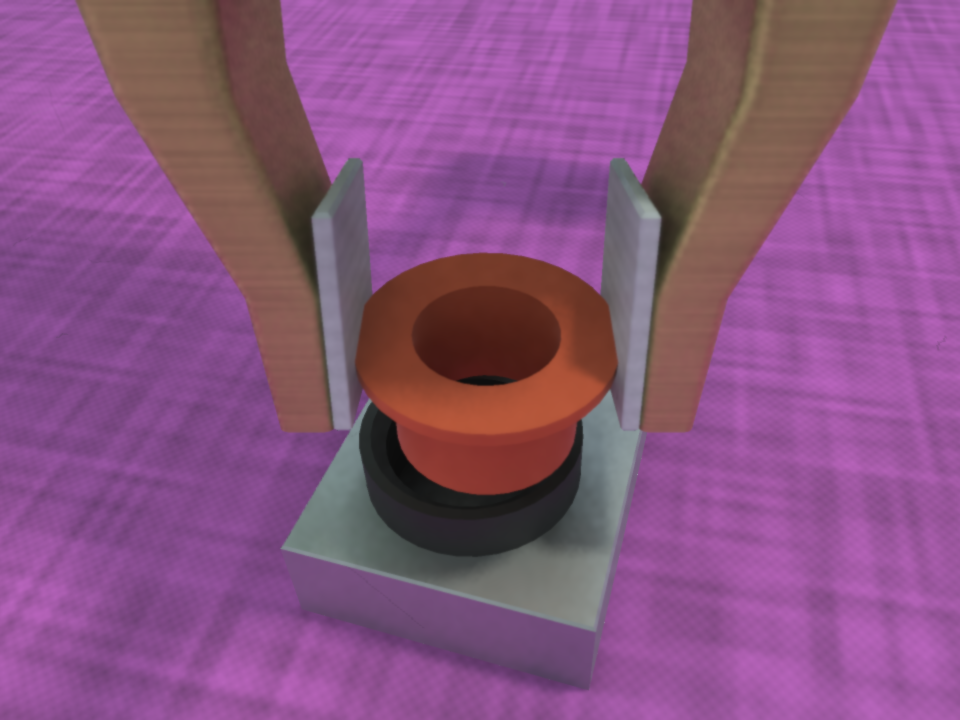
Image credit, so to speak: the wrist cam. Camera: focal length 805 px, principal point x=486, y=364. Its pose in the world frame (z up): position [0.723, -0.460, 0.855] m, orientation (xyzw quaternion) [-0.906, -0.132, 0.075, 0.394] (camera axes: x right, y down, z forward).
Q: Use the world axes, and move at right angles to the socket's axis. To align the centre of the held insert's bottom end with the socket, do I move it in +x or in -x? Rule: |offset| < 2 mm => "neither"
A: -x
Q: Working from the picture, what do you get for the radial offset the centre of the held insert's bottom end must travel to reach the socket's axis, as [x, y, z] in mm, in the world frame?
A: [-3.2, 2.1, 0.0]
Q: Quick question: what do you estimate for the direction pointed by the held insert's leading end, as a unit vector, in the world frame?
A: [-0.04, 0.02, -1.00]
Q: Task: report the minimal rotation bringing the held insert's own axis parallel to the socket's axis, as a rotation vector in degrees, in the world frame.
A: [-1, -2, 0]
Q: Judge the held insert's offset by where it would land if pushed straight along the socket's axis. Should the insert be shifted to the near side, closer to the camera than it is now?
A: No
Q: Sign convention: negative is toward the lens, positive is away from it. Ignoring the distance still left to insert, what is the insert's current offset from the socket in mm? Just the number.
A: -3.1
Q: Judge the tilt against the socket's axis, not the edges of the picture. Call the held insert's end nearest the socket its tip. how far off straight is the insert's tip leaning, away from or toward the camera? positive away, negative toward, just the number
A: +2°
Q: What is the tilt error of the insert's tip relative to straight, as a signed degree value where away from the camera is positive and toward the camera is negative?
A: +2°
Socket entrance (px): x=470, y=428
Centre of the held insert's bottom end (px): x=486, y=422
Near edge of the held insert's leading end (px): x=491, y=494
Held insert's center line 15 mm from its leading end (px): x=486, y=343
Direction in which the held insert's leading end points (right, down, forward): [0.00, 0.72, 0.70]
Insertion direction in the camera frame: [0.03, 0.73, 0.68]
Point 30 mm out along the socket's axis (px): x=459, y=260
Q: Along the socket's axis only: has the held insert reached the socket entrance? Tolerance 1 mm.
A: No
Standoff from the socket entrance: 4.4 mm
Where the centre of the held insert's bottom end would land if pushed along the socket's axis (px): x=487, y=443
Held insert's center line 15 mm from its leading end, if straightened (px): x=482, y=341
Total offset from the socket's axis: 3.9 mm
